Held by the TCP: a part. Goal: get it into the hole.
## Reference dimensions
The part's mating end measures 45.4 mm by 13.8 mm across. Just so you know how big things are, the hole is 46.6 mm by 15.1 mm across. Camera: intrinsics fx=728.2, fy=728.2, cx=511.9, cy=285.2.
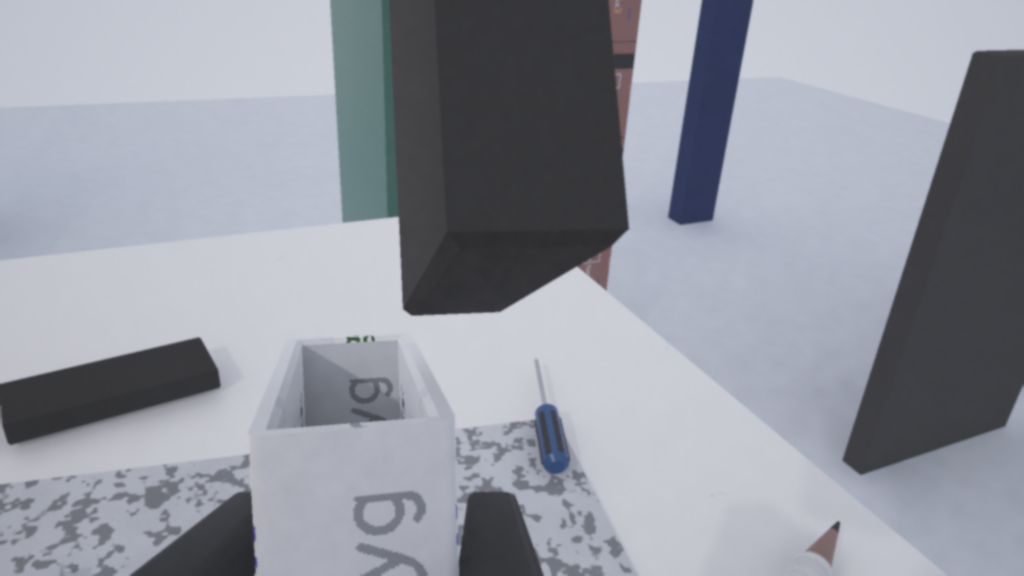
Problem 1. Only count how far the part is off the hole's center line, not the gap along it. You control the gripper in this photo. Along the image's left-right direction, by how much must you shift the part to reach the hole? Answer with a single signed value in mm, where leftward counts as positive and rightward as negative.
+15.5 mm
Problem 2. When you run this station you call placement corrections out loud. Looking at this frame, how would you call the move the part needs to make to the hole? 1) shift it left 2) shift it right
1
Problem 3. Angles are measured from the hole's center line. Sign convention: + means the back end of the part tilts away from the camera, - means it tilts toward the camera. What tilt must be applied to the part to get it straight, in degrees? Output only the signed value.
-15
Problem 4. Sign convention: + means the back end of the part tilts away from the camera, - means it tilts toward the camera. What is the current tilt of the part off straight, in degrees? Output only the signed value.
+15
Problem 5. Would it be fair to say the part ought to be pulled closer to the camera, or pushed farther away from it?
pushed
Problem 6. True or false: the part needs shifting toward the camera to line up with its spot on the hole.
False
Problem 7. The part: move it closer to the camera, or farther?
Farther
